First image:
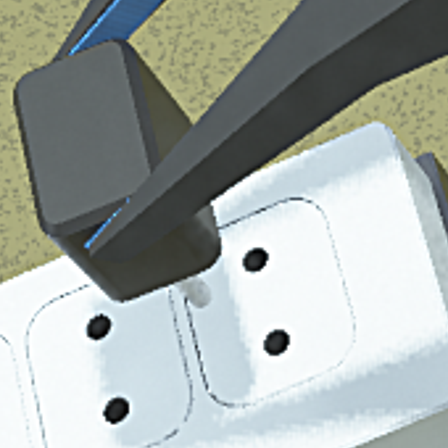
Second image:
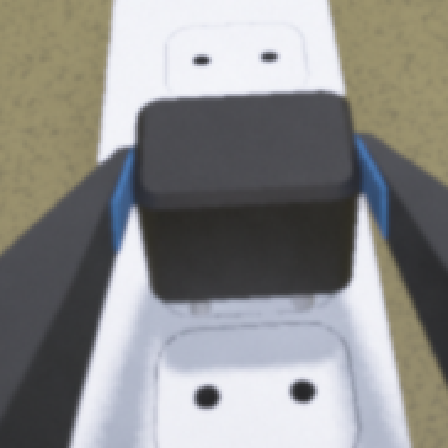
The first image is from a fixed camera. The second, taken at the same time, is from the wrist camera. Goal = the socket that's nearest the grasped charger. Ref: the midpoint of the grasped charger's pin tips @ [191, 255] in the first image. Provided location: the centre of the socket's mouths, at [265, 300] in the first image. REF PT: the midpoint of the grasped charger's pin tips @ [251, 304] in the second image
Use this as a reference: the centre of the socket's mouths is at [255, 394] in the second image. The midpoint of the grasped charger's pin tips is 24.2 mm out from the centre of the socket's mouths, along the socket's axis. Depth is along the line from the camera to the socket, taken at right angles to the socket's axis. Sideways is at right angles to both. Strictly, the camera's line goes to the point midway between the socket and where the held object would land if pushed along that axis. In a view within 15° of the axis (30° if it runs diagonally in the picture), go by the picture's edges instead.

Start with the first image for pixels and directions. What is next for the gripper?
Tilt the grasped charger's rear end 3.0 degrees toward the bottom of the picture, pivoting on its tip. Shift the grasped charger 3.4 mm toward the top of the picture and 2.0 mm nearer to the camera. Then push it straight in.
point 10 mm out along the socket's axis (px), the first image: [243, 279]
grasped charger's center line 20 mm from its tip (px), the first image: [147, 204]
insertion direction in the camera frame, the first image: [0.30, 0.38, 0.88]
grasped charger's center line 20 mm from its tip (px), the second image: [249, 240]
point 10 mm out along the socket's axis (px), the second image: [253, 366]
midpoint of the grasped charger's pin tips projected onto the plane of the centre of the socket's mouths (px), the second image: [255, 376]
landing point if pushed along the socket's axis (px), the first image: [247, 307]
